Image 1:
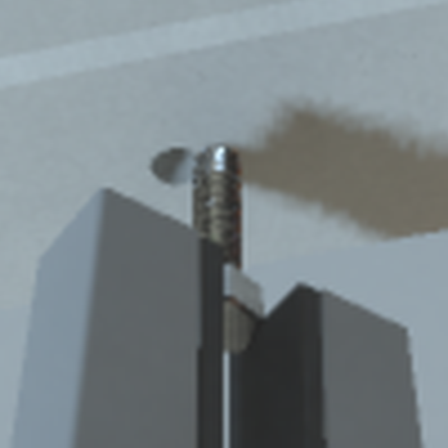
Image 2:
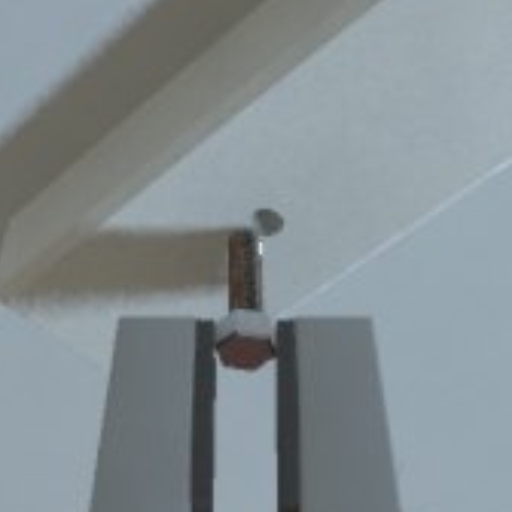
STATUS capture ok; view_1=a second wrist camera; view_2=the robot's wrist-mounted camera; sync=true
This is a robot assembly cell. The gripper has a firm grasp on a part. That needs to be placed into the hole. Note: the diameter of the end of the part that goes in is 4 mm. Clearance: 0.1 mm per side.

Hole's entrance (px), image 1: (176, 166)
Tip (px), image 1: (217, 160)
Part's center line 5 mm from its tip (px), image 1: (217, 203)
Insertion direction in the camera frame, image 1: [-0.04, -0.73, 0.68]
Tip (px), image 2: (245, 239)
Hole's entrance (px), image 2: (265, 222)
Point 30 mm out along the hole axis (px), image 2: (253, 415)
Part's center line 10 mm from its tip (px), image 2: (245, 297)
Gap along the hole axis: 0 mm
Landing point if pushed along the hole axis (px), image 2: (245, 237)
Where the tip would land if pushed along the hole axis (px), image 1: (217, 158)

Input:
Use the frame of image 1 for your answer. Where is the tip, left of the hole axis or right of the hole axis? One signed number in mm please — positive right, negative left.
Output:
3

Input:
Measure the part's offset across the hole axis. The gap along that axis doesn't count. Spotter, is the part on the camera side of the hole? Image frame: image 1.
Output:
Yes

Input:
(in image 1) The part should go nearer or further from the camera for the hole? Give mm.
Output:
Further, 1 mm.

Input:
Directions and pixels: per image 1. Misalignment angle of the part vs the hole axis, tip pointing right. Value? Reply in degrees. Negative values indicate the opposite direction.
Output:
2

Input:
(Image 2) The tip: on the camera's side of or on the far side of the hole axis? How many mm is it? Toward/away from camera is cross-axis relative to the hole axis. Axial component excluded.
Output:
3 mm to the far side

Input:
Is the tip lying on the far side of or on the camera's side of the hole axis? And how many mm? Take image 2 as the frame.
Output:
3 mm to the far side
